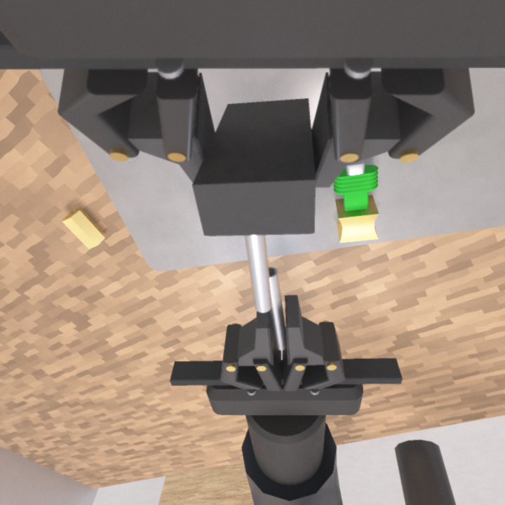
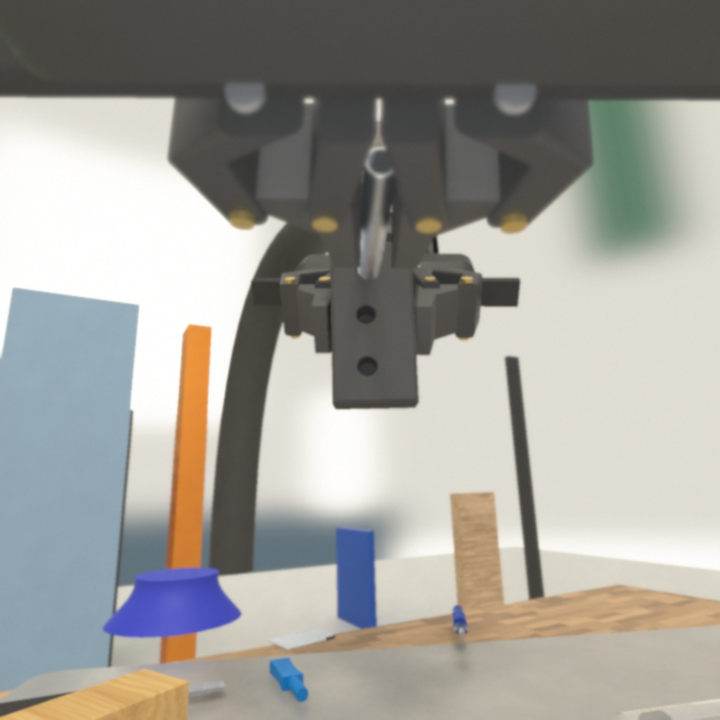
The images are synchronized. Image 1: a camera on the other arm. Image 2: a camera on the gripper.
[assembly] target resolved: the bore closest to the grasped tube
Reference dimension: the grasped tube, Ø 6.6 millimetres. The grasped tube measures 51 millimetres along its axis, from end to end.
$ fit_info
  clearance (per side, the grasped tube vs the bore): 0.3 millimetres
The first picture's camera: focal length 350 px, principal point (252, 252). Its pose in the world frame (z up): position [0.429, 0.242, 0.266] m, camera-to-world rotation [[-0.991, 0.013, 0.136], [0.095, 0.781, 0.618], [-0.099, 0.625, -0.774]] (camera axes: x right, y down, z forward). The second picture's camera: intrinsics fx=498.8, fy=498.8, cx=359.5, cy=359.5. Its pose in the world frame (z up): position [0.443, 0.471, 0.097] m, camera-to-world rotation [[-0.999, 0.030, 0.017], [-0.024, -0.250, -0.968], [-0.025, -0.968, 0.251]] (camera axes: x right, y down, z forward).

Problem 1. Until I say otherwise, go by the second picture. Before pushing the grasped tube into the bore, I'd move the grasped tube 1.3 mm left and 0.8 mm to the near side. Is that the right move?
No. Tilt the grasped tube's rear end 3° left, pivoting on its leading end. Then make that move, and guide it straight in.
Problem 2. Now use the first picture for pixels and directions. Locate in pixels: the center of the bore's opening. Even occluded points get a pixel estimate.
(258, 185)
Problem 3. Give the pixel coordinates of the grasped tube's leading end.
(269, 272)
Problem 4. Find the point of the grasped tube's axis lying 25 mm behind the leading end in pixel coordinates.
(276, 311)
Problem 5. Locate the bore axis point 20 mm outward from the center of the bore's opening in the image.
(262, 232)
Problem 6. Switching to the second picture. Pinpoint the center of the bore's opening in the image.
(366, 314)
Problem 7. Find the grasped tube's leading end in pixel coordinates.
(369, 269)
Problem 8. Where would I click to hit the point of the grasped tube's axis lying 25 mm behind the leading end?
(373, 227)
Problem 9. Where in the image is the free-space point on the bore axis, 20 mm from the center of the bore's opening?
(365, 295)
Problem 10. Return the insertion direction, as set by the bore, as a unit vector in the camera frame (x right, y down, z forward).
[0.02, 0.22, 0.98]
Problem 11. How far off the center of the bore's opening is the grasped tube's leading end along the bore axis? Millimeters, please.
40.2 mm
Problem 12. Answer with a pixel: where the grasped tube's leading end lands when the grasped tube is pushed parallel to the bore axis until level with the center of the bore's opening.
(369, 312)
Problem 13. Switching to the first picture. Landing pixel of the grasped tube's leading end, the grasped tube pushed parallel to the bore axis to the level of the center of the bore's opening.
(261, 186)
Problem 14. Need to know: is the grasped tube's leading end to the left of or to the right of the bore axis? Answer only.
Right
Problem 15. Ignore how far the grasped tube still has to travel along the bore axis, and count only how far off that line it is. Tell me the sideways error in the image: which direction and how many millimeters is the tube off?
Right, 1.2 mm
